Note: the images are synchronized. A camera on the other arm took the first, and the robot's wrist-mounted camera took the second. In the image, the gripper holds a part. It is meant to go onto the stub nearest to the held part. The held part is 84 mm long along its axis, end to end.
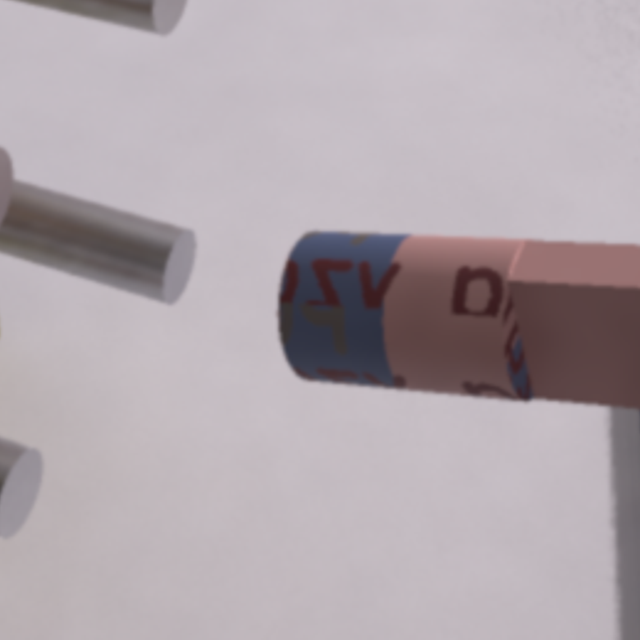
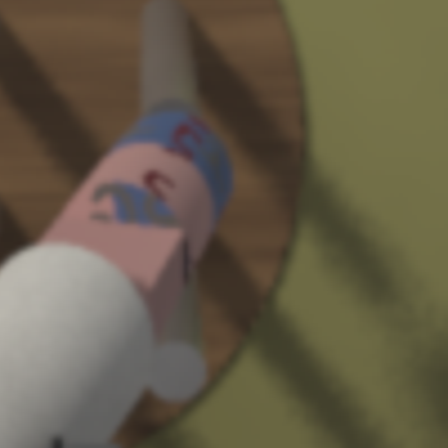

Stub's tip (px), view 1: (180, 267)
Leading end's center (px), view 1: (309, 305)
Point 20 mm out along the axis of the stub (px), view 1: (358, 320)
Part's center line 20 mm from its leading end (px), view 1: (498, 317)
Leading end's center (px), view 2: (174, 170)
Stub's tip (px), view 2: (172, 128)
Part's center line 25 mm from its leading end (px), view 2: (116, 259)
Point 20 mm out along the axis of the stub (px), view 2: (176, 187)
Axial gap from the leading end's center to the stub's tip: 15 mm
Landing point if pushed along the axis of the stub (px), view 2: (171, 128)
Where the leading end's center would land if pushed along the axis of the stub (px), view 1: (179, 266)
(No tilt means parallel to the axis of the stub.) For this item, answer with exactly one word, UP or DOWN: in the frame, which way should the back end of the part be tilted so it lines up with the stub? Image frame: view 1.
DOWN
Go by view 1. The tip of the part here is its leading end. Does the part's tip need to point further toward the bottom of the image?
No
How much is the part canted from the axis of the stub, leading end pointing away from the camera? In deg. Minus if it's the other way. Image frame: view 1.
12
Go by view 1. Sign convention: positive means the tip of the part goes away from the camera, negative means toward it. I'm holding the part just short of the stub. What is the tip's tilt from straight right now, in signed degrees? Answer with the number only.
12
